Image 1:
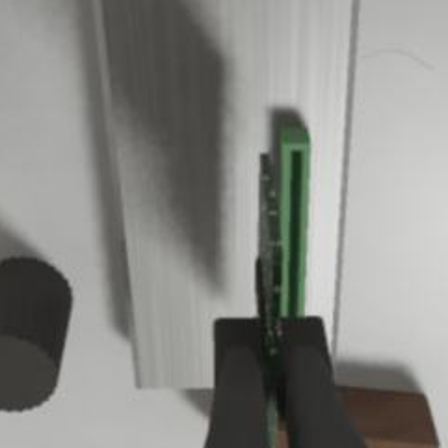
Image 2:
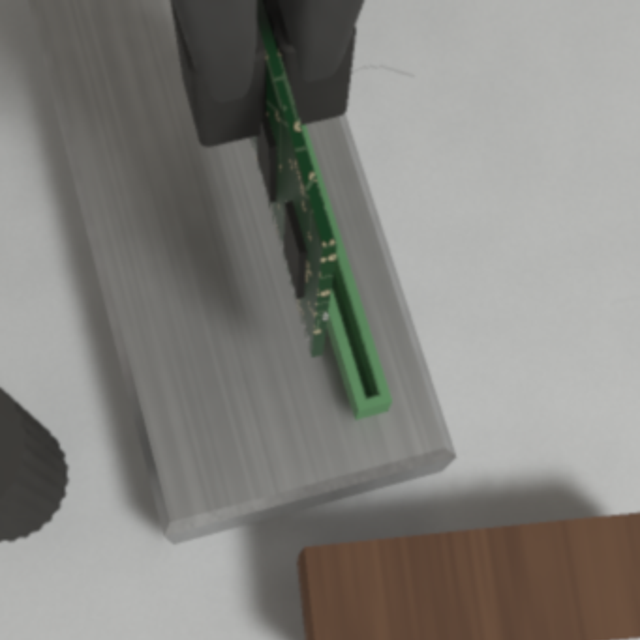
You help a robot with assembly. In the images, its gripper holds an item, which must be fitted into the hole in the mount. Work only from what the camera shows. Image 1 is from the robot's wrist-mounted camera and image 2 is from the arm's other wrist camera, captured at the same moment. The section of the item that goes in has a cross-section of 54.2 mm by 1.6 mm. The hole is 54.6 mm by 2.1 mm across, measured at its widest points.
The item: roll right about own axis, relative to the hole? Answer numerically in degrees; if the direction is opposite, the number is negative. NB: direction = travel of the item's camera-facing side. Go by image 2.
-1
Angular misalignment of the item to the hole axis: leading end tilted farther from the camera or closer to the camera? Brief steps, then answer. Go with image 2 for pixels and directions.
Leading end at (268, 184)
30 mm back along its center line: (265, 44)
If it were straight, that would be at (264, 56)
The difference has a component of 13.1 px farther from the camera
At about 8.0 px/mm, that's 13.1 / 8.0 = 1.6 mm
Its tail end leans asin(1.6 / 30) = 3° that way, so its leading end points closer to the camera
So: Closer
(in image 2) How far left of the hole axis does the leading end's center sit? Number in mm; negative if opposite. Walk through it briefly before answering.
Leading end at (268, 184), hole at (320, 229)
Gap along the axis ≈ 9.5 mm
Pushed straight in, it lands at (268, 214)
Its miss has a component of 52.7 px left
Scale that way ≈ 6.57 px/mm
Offset = 52.7 / 6.57 = 8.0 mm
So: 8.0
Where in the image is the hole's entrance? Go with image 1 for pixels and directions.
(293, 272)
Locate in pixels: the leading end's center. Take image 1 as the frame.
(260, 283)
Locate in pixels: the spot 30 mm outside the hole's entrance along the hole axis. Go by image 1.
(306, 374)
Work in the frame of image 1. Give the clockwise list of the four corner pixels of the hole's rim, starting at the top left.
(291, 152), (302, 152), (295, 372), (286, 372)
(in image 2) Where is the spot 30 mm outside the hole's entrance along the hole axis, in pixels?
(331, 122)
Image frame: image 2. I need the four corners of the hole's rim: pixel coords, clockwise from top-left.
(267, 77), (279, 74), (378, 392), (365, 396)
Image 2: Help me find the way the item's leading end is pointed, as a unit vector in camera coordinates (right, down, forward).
[0.04, 0.25, 0.97]
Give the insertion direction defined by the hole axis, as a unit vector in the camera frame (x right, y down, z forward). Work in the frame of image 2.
[0.04, 0.20, 0.98]
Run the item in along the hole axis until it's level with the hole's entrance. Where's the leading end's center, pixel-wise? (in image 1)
(258, 254)
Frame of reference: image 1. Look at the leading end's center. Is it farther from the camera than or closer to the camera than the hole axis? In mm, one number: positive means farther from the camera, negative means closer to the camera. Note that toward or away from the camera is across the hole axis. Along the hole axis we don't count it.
-5.2
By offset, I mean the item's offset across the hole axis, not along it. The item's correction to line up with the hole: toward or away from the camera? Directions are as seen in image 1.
Away
